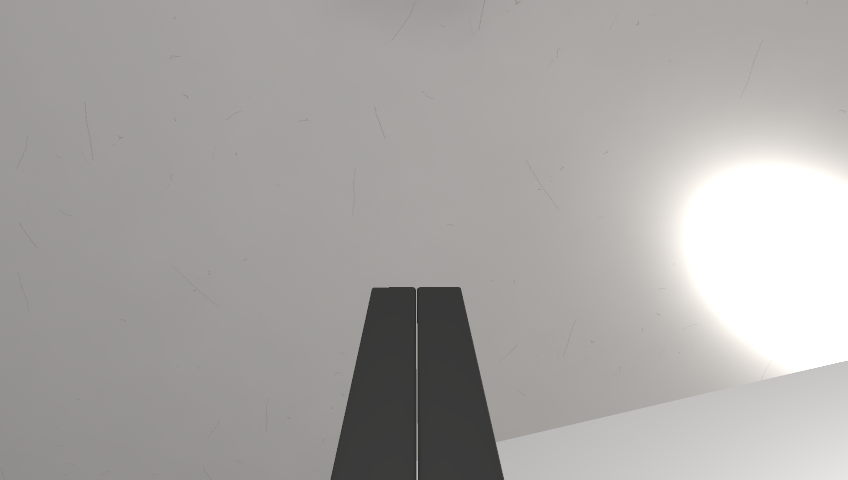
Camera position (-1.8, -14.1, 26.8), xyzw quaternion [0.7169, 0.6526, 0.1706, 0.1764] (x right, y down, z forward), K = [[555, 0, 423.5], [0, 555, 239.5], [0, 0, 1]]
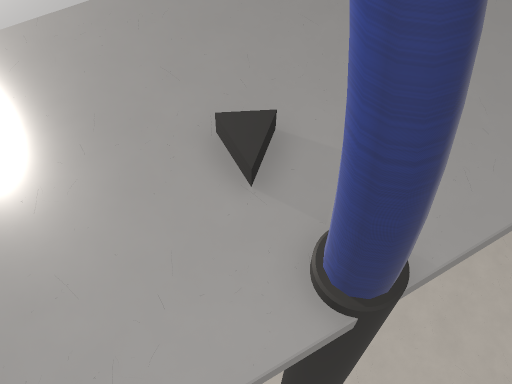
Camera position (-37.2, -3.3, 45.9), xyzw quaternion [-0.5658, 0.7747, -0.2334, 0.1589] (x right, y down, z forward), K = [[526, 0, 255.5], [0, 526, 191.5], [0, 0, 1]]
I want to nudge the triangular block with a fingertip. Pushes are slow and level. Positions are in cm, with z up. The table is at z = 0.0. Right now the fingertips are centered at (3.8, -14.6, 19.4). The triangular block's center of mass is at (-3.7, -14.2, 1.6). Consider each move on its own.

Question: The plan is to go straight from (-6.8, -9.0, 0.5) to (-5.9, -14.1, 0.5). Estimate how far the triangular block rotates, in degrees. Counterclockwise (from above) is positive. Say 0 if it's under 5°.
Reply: 32

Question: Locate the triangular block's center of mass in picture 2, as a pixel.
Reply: (247, 139)

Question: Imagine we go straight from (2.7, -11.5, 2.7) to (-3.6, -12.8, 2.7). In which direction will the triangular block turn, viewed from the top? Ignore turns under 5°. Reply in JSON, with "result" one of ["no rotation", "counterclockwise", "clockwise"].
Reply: {"result": "counterclockwise"}

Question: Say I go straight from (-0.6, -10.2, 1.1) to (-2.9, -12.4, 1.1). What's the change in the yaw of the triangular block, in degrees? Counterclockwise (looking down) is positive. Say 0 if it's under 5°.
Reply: -16

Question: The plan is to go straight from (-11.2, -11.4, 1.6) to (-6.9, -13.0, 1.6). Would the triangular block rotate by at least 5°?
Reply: Yes.

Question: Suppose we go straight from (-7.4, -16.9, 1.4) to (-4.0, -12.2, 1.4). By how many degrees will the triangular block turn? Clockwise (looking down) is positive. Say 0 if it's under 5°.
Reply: 54

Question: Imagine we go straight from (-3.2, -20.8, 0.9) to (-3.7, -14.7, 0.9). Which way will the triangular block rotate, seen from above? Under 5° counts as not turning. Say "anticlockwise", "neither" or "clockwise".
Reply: anticlockwise
